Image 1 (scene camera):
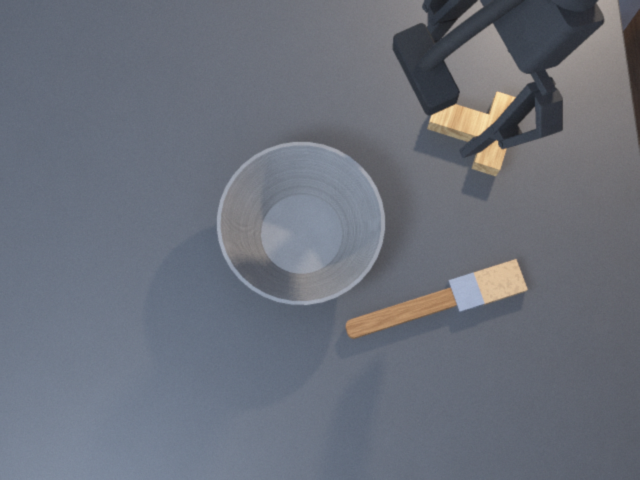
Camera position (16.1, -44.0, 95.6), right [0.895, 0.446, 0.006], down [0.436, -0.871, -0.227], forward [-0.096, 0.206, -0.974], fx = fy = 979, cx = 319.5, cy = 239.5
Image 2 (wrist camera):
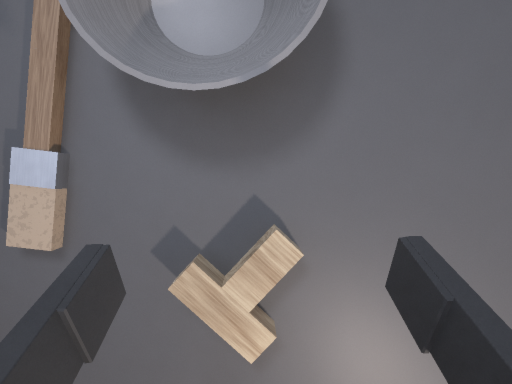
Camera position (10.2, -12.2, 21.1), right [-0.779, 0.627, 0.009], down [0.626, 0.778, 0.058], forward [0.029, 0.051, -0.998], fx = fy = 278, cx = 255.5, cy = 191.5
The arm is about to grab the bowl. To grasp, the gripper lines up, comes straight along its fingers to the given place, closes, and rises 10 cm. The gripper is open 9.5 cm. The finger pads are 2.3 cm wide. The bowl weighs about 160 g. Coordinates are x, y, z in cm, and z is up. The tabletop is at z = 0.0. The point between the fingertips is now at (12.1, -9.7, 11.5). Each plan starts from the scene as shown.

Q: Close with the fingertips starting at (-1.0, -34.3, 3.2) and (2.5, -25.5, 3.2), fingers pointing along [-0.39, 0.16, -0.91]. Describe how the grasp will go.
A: It swings in the fingers, since they grip too far from its center of mass.

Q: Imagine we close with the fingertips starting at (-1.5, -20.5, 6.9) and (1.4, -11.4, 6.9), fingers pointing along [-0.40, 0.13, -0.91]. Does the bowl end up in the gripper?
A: No.
